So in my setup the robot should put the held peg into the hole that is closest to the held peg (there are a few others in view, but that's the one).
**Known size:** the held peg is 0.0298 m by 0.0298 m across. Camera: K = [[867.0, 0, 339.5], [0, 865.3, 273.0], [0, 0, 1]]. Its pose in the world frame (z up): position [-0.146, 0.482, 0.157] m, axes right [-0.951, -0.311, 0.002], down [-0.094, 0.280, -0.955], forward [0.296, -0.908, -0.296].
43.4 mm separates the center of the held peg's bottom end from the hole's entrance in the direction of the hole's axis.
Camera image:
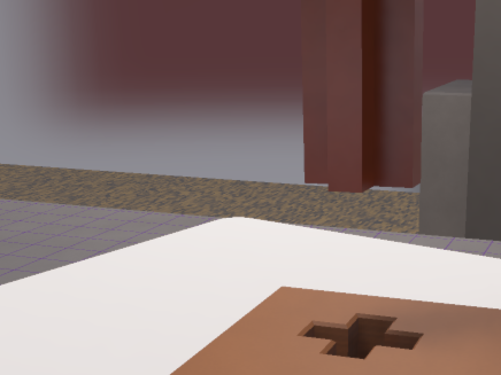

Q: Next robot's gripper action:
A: It's lined up and straight, so slide it straight in.
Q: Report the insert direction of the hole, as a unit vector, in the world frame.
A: [0.00, 0.00, -1.00]
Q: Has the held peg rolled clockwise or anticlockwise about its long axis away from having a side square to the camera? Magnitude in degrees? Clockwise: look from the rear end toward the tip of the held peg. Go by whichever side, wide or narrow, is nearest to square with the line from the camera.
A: Clockwise, 17°
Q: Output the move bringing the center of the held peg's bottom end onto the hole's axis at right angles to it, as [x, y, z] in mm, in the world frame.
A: [0.0, 0.4, 0.0]
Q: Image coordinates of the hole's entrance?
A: (360, 334)
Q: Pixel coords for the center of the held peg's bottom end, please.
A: (362, 182)
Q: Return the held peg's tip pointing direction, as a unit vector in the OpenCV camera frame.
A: [0.01, 0.97, 0.26]
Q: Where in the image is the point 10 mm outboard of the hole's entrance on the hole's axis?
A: (361, 301)
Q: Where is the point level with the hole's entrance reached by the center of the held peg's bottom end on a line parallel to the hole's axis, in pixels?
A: (360, 334)
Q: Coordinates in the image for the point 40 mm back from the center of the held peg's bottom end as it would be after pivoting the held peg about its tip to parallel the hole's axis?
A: (364, 28)
